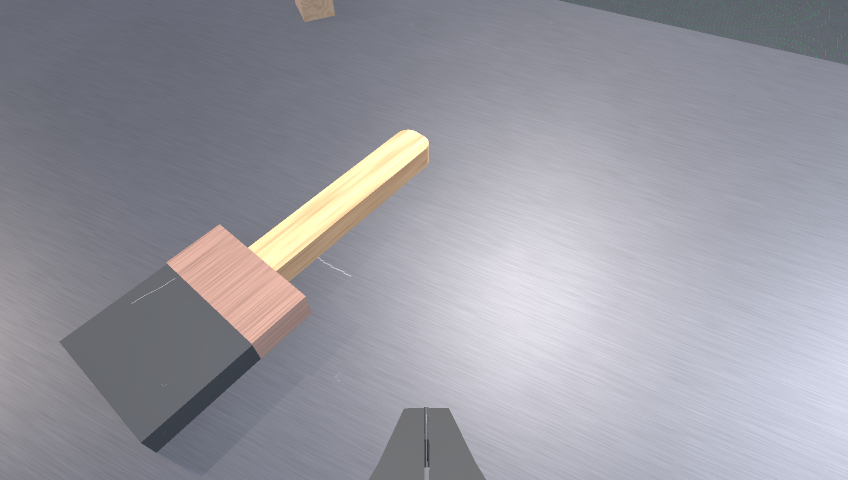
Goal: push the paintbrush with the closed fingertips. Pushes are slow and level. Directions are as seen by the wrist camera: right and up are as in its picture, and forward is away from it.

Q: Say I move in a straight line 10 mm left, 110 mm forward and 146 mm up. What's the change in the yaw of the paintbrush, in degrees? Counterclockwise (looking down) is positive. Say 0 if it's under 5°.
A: 12

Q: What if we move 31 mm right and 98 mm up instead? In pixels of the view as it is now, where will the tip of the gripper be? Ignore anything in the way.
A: [518, 131]
